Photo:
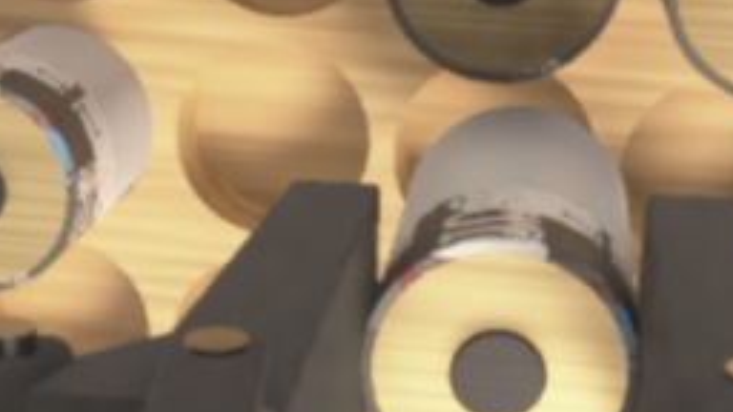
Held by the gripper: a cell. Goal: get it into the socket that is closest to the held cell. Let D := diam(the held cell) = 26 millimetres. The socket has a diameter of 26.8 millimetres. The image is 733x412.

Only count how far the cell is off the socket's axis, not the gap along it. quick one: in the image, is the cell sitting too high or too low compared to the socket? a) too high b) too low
b

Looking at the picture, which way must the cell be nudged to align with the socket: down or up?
Up

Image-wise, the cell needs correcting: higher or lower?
Higher

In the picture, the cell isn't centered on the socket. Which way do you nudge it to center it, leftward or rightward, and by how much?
Leftward, 3.8 mm

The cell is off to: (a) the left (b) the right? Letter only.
b

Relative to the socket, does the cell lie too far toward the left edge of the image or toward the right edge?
It lies too far toward the right edge.

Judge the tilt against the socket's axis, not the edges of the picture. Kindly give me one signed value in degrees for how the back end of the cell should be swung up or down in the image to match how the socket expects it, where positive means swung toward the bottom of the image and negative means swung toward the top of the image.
-2°

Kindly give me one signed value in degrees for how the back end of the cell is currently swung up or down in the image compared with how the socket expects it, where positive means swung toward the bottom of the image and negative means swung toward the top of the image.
+2°

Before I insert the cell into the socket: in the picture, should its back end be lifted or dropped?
Lifted
